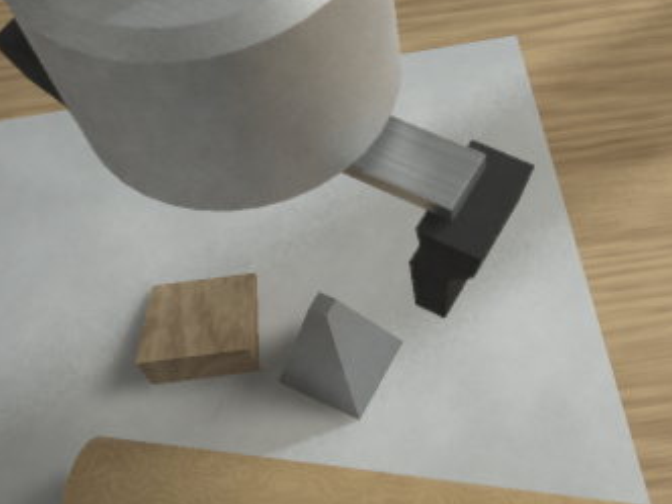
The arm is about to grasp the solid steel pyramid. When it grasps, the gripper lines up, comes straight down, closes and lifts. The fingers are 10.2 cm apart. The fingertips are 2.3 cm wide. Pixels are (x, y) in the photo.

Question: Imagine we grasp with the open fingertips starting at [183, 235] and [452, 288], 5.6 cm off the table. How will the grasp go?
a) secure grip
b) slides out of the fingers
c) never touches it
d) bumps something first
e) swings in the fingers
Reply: c
